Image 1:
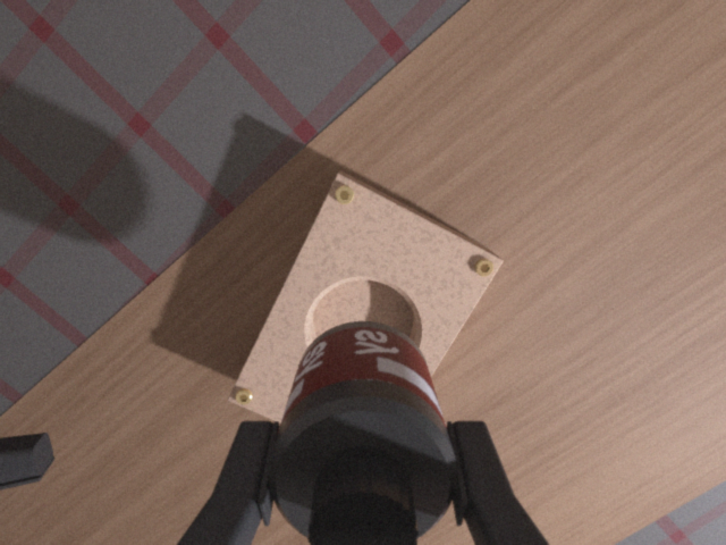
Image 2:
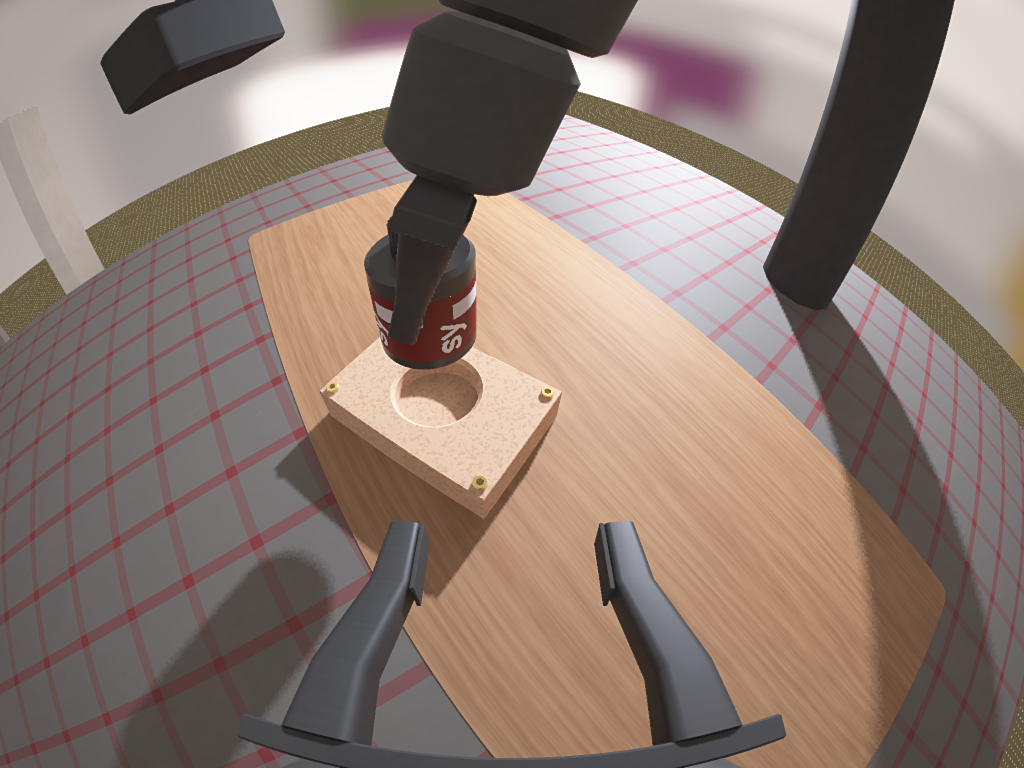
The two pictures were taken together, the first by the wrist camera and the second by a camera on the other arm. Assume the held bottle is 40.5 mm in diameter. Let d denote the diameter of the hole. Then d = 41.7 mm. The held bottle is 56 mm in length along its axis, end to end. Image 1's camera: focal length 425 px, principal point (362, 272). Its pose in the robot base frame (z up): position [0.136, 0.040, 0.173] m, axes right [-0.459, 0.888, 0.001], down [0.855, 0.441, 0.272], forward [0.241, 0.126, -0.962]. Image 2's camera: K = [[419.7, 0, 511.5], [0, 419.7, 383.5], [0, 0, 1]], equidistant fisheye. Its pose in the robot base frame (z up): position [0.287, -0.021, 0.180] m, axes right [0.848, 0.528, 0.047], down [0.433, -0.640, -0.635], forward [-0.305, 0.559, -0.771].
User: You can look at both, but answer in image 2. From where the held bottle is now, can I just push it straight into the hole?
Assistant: Yes. It's lined up and straight, so push it straight in.
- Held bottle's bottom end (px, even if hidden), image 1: (362, 379)
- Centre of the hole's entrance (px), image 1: (363, 332)
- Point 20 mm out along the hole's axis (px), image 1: (363, 356)
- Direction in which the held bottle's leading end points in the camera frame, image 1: [0.00, -0.27, 0.96]
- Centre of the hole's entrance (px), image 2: (436, 388)
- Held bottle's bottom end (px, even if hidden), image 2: (429, 336)
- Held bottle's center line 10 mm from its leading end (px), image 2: (426, 319)
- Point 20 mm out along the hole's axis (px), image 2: (432, 360)
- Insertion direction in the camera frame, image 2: [-0.05, 0.63, 0.77]
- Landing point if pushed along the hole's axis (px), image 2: (436, 388)
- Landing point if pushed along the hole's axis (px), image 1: (362, 333)
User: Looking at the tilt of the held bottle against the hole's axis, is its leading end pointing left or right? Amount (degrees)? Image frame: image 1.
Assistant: 0°
